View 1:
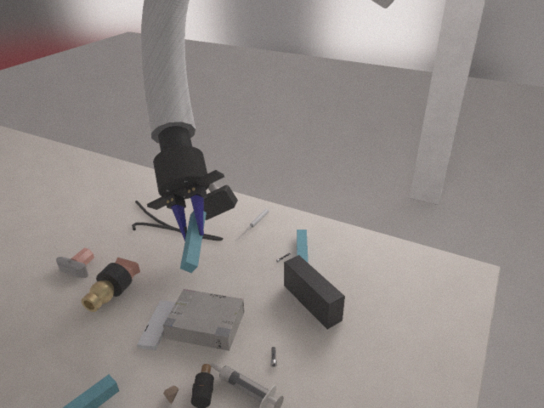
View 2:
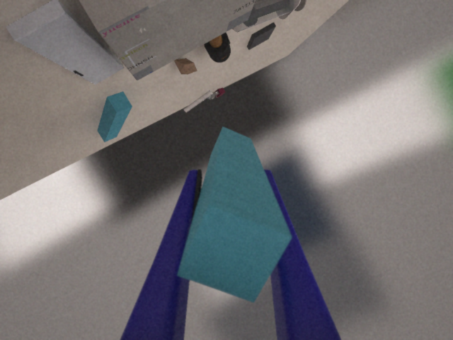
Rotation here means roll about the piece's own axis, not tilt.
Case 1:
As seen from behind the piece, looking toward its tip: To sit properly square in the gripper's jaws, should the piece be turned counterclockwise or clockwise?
counterclockwise
